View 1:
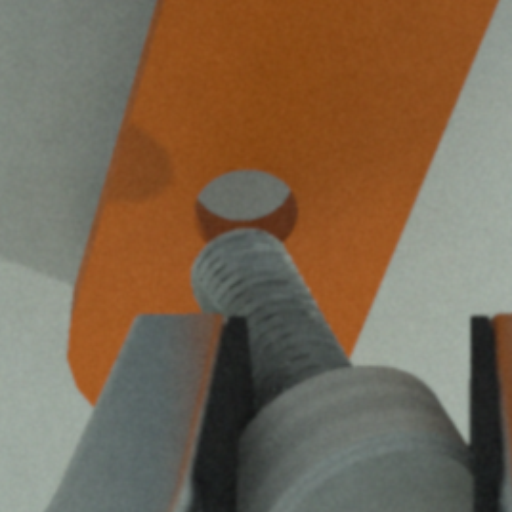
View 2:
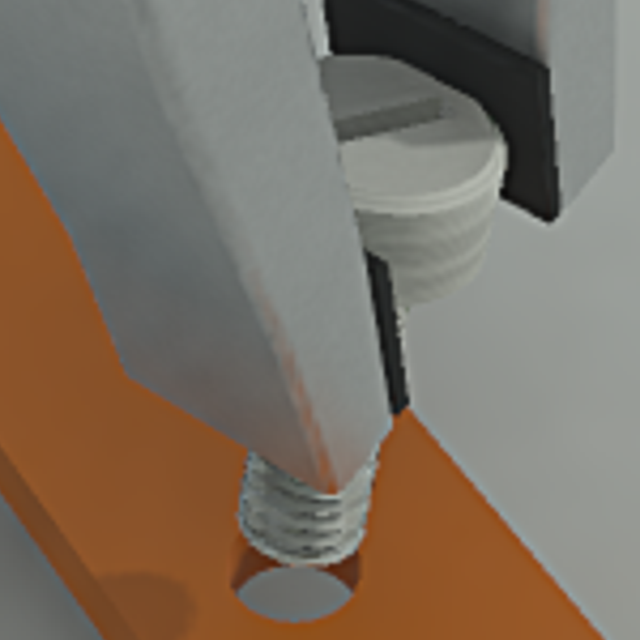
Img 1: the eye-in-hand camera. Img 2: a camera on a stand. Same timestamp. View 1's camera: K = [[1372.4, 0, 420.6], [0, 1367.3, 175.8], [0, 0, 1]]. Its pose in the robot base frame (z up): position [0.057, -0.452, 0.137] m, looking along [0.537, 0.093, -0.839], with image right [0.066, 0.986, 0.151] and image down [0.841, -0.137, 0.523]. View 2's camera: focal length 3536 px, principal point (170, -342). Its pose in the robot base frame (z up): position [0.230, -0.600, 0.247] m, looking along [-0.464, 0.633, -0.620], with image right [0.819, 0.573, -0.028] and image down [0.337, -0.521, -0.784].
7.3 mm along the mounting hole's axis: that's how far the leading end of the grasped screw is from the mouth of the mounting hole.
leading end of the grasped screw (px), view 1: (238, 268)
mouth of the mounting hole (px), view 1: (245, 214)
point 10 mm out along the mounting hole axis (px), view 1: (250, 271)
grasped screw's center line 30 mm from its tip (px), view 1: (344, 472)
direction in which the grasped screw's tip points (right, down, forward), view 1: [-0.39, -0.49, 0.78]
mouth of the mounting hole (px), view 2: (293, 565)
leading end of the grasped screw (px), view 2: (299, 525)
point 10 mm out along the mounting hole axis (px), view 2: (292, 483)
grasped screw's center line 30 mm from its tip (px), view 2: (360, 207)
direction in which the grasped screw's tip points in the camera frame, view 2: [-0.13, 0.88, 0.46]
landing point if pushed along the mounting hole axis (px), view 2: (299, 585)
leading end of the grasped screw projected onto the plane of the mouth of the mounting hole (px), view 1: (235, 227)
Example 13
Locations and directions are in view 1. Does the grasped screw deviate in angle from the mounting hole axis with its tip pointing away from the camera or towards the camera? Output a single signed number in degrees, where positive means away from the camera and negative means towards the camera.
0
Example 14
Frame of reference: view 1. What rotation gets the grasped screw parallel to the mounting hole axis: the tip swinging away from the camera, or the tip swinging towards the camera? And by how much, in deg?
0 degrees
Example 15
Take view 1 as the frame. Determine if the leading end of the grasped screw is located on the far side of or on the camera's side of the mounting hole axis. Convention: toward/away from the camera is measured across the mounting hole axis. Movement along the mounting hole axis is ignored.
far side
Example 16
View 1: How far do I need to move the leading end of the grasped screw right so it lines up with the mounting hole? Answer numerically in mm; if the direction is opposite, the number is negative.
1.1
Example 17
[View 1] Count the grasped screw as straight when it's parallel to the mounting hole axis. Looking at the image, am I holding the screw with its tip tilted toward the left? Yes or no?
Yes
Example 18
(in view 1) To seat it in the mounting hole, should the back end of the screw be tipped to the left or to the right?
left
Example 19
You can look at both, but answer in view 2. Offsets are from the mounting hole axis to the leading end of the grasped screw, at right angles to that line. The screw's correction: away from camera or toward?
Away from the camera.
